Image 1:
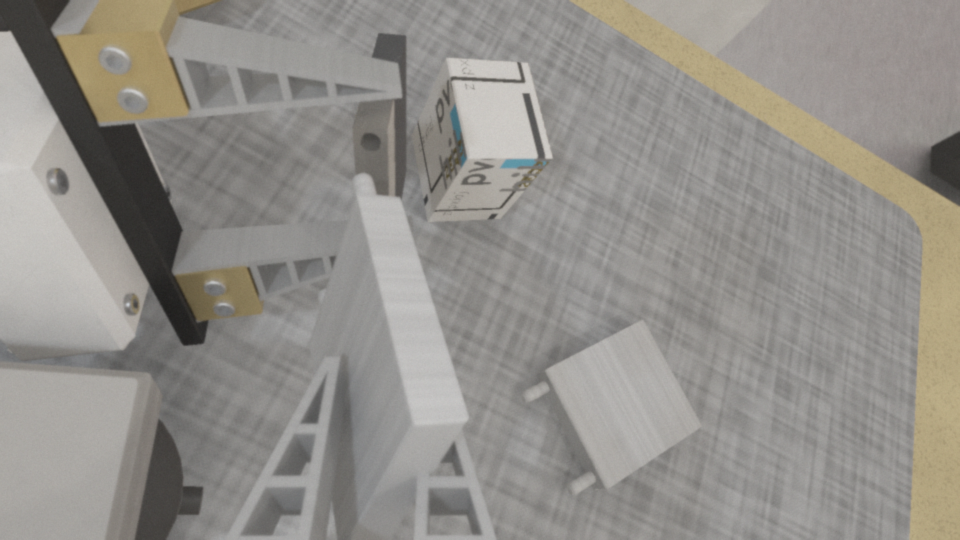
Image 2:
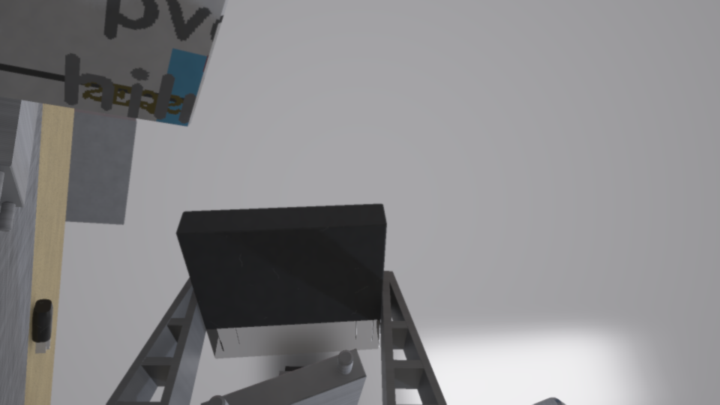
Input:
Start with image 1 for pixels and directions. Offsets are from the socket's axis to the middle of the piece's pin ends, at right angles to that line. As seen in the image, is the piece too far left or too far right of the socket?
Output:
Too far left

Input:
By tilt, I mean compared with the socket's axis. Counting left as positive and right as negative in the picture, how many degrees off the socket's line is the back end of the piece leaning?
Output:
-17°

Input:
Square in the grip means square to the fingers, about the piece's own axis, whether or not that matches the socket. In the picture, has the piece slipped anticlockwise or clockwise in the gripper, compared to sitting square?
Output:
clockwise

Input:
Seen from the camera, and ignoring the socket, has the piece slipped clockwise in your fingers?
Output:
Yes

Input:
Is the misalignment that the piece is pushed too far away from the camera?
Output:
Yes

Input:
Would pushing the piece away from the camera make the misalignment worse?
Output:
Yes

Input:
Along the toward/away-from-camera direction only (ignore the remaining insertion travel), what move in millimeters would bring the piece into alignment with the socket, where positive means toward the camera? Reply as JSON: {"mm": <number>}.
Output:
{"mm": 5.1}

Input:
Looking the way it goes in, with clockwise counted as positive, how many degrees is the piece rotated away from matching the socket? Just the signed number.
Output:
+17

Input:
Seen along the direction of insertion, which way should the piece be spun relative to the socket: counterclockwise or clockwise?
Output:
It should be spun counterclockwise.
